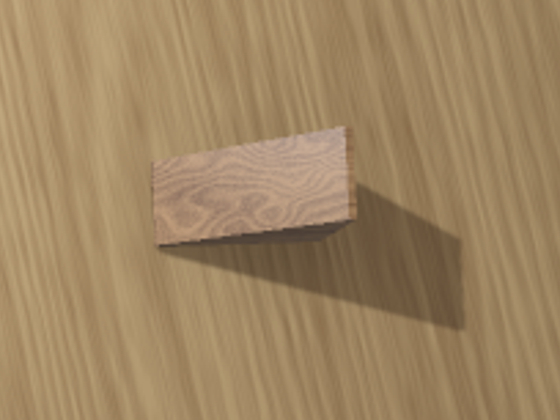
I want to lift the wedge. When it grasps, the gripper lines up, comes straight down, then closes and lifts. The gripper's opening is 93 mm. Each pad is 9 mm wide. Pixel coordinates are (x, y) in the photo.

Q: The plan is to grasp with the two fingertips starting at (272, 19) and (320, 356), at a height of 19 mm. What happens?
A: It's held firmly, and lifts cleanly.
